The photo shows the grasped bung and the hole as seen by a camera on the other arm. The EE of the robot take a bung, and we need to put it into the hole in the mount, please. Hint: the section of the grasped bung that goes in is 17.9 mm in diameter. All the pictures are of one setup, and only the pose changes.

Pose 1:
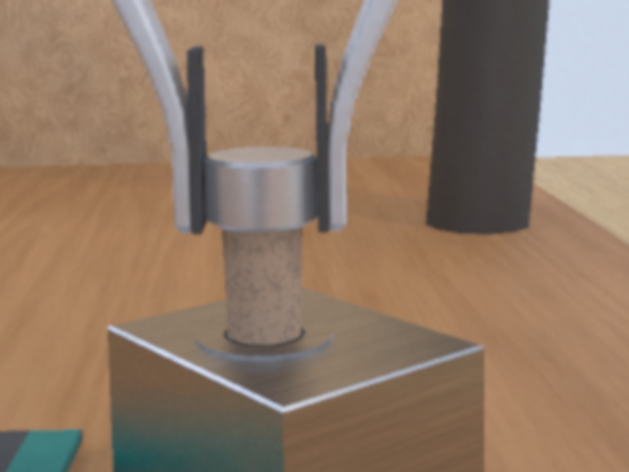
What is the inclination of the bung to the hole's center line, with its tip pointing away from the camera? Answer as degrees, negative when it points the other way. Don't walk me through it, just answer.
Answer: 0
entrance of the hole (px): (264, 333)
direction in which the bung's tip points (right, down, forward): [0.02, 0.99, 0.11]

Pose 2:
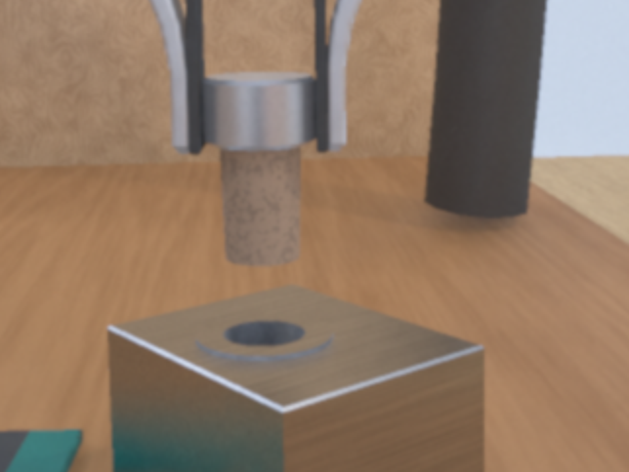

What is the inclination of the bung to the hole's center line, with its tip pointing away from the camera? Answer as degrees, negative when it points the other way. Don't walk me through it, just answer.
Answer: 0
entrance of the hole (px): (264, 333)
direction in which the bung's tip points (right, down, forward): [0.02, 0.99, 0.11]

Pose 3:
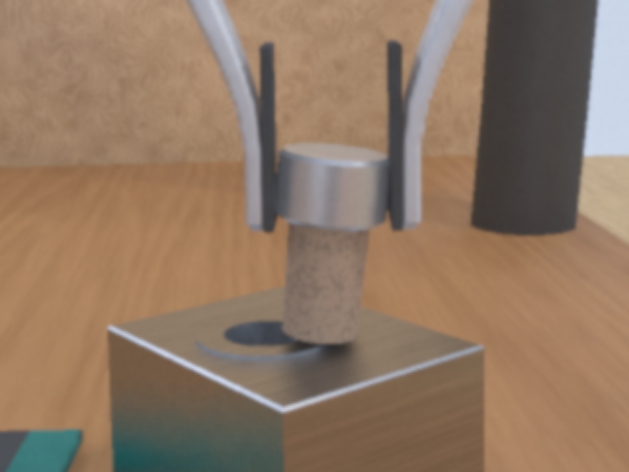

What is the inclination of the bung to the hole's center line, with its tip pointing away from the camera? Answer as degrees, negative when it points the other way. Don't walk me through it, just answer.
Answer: 0
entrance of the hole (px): (264, 333)
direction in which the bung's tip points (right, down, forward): [-0.08, 0.99, 0.11]

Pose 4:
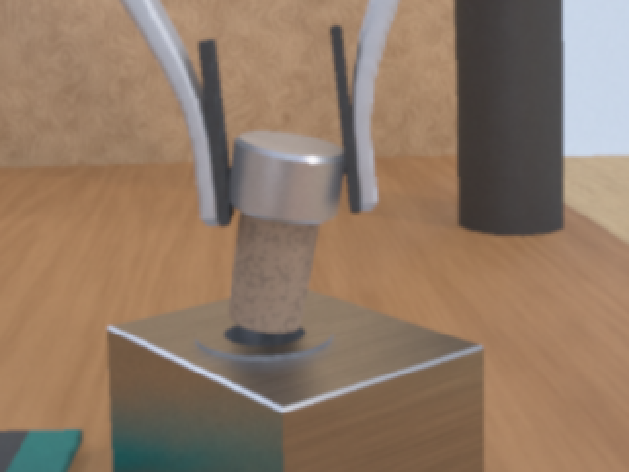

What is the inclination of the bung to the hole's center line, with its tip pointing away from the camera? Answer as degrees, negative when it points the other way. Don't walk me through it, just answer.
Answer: 4
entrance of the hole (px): (264, 333)
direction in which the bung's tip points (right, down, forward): [-0.15, 0.97, 0.17]

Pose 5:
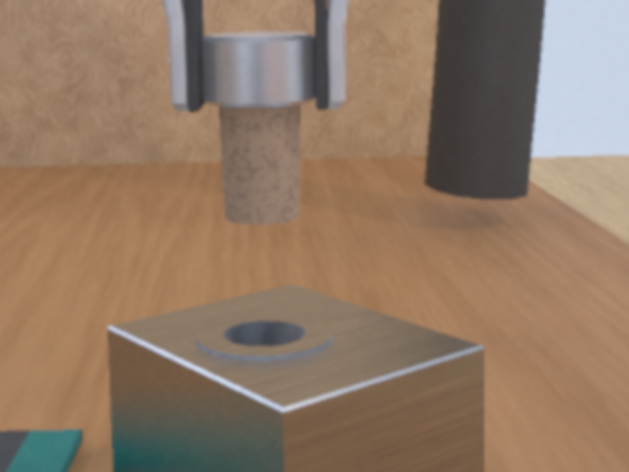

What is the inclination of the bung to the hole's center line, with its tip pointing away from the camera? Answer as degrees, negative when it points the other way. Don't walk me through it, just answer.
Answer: 0
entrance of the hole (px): (264, 333)
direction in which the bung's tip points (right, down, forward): [0.02, 0.99, 0.11]

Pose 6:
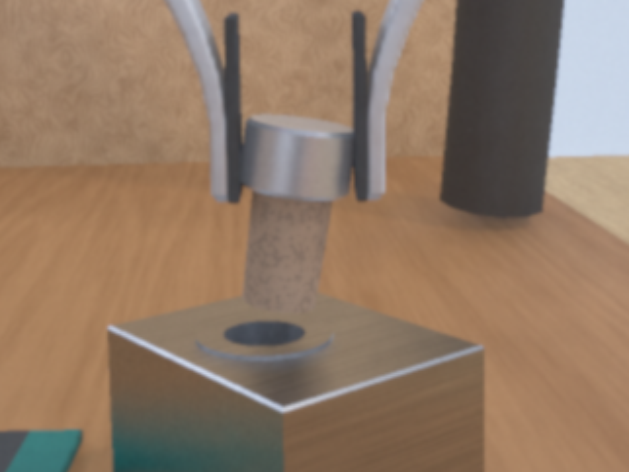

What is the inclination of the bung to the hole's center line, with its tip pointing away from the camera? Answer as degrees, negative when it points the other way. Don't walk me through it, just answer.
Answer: 0
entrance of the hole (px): (264, 333)
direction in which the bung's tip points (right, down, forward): [-0.13, 0.99, 0.11]

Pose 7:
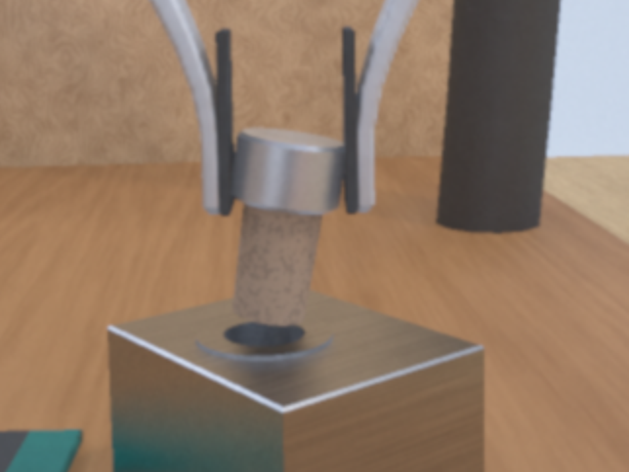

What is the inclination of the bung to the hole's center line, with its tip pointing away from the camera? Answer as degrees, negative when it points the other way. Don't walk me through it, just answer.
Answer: 0
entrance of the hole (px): (264, 333)
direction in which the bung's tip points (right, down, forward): [-0.14, 0.99, 0.10]

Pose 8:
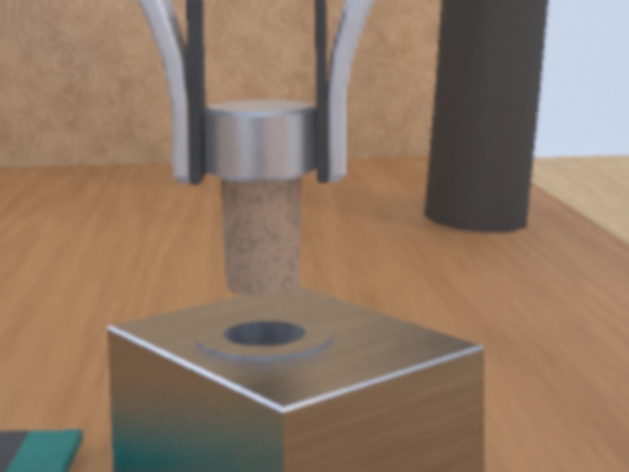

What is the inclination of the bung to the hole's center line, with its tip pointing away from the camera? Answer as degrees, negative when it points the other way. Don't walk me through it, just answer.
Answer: 0
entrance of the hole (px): (264, 333)
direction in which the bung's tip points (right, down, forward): [0.01, 0.99, 0.11]
